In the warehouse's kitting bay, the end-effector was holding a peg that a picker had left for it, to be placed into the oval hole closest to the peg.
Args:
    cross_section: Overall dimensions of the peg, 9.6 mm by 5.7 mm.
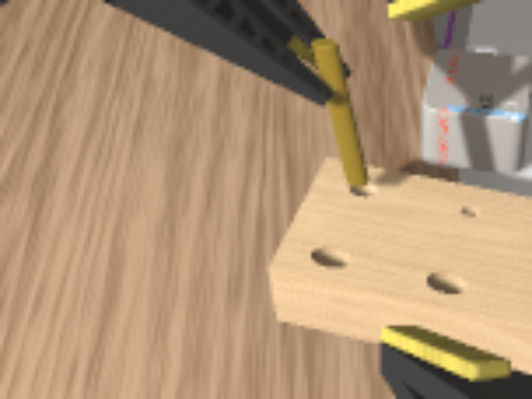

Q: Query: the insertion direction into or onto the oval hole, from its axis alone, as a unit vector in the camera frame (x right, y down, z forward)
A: [-0.02, 0.73, 0.69]
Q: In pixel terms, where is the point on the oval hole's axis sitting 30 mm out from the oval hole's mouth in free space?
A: (360, 130)
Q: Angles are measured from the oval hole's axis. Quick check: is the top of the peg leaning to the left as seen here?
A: Yes.
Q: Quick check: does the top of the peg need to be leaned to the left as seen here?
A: No.
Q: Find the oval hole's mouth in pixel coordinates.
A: (363, 189)
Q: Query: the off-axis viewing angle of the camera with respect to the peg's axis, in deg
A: 53
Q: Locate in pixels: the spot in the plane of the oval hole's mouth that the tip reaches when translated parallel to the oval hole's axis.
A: (359, 197)
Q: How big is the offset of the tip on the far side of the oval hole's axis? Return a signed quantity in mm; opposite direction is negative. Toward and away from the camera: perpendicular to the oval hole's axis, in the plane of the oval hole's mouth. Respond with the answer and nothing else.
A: -4
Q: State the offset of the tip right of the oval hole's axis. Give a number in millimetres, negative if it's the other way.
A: -2
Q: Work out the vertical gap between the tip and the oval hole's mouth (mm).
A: 8
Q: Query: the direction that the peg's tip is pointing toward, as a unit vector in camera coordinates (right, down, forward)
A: [0.14, 0.78, 0.60]
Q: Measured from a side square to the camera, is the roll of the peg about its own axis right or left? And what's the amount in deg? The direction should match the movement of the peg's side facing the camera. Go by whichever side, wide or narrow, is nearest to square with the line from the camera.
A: Unclear from this view: somewhere between 65° left and 18° left. I'd look again from closer, or from another side.
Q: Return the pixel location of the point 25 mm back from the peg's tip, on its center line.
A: (345, 128)
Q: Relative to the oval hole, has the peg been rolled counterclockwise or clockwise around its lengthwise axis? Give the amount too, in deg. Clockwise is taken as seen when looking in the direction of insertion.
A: Can't tell exactly from this view: somewhere between 49° clockwise and 2° clockwise. A closer look or another angle would help.
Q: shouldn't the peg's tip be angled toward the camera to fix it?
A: no
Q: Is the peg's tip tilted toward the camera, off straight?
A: Yes.
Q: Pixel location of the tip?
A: (358, 182)
